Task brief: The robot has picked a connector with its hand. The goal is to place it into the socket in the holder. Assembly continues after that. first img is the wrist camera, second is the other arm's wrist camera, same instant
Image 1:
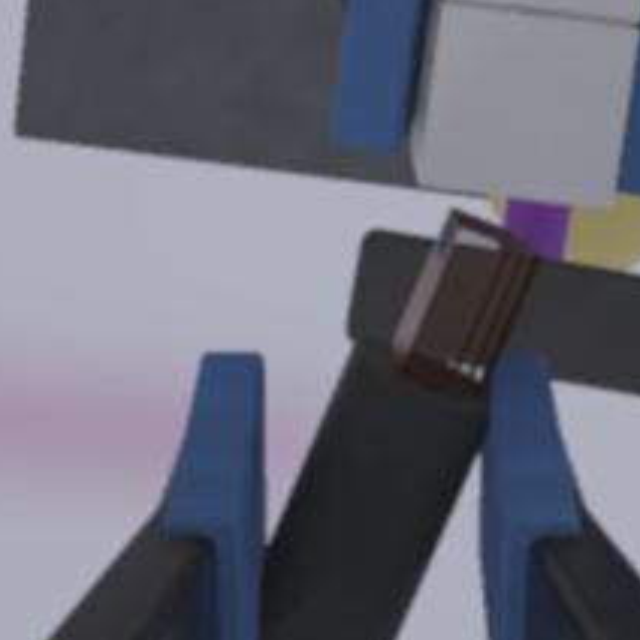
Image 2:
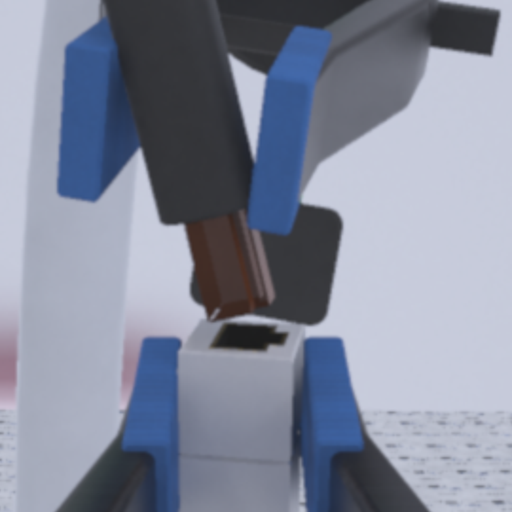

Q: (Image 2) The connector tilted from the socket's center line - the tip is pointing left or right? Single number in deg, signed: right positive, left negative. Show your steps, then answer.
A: Tip at (236, 309)
30 mm back along its center line: (187, 110)
If it were straight, that would be at (240, 105)
The difference has a component of 53.4 px left
At about 7.0 px/mm, that's 53.4 / 7.0 = 7.6 mm
Its tail end leans asin(7.6 / 30) = 15° that way, so its tip points right
=> +15
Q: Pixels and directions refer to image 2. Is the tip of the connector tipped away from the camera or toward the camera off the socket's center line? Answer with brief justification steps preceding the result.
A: If it were straight, the connector would be seen about 74° from end-on
It's seen about 78° from end-on
Its tail end leans 78 - 74 = 4° away from the camera, so its tip points toward the camera
=> Toward
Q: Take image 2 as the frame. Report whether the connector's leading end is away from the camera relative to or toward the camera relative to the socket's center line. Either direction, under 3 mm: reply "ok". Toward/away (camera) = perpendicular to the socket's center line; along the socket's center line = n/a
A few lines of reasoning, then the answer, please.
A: Tip at (236, 309), socket at (244, 336)
Gap along the axis ≈ 5.6 mm
Pushed straight in, it lands at (236, 345)
Its miss has a component of 8.7 px toward the camera
Scale that way ≈ 2.01 px/mm
Offset = 8.7 / 2.01 = 4.3 mm
=> Toward
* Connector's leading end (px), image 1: (487, 229)
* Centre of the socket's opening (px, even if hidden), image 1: (506, 180)
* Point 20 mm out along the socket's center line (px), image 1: (475, 389)
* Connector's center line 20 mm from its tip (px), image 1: (406, 418)
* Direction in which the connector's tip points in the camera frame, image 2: [0.24, 0.96, 0.17]
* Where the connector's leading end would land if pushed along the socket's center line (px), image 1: (496, 171)
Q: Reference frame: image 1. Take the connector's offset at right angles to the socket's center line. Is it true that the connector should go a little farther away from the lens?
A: No
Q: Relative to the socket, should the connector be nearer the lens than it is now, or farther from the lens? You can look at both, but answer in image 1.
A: Nearer
